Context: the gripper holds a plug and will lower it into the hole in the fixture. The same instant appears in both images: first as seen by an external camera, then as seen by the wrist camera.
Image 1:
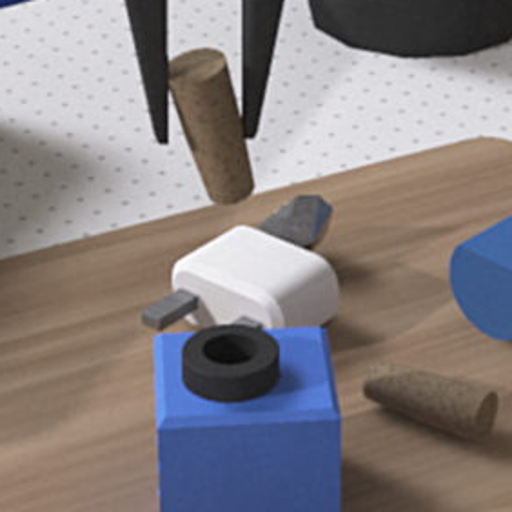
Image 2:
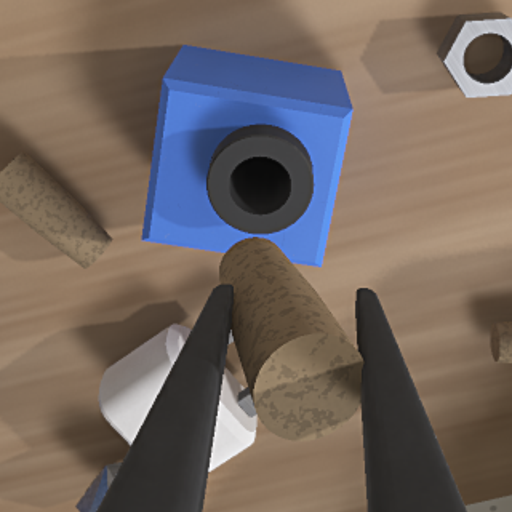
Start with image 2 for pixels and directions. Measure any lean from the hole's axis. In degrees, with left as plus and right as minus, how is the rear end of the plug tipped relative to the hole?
-14°

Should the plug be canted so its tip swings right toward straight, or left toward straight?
Right

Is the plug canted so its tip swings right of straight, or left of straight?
Left

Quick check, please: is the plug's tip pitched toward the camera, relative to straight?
No

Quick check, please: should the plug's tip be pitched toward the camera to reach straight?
Yes

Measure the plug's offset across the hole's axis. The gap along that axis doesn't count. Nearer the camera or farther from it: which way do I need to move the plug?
Farther from it.

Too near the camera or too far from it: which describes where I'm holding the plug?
Too near the camera.
